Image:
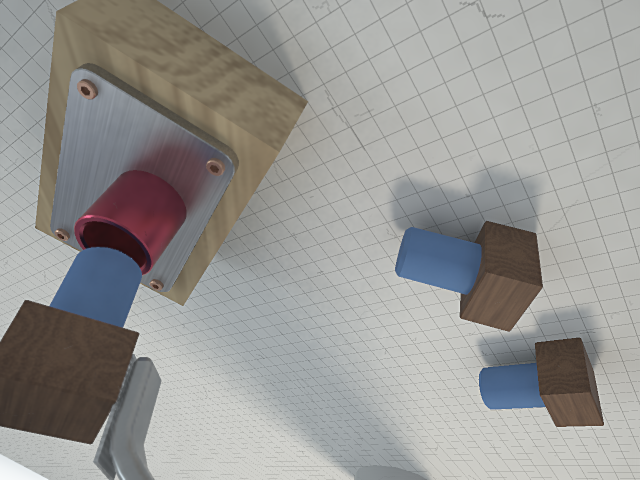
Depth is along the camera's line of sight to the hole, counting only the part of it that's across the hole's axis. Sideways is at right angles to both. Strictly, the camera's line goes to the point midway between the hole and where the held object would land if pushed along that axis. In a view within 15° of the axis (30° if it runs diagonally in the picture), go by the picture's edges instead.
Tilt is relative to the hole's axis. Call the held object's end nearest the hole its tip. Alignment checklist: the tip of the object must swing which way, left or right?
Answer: right
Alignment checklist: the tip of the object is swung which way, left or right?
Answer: left
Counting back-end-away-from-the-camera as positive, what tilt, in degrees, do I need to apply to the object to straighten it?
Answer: 9 degrees
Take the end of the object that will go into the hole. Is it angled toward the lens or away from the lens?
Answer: Away from the lens
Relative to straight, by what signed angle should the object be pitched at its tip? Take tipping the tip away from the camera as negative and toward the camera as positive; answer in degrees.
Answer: +9°
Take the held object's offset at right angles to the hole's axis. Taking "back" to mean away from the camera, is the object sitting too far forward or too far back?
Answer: too far back
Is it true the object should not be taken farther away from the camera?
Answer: Yes
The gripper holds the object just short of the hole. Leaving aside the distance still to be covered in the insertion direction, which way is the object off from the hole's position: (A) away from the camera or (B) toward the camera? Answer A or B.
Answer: A
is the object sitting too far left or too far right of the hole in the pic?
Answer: too far right
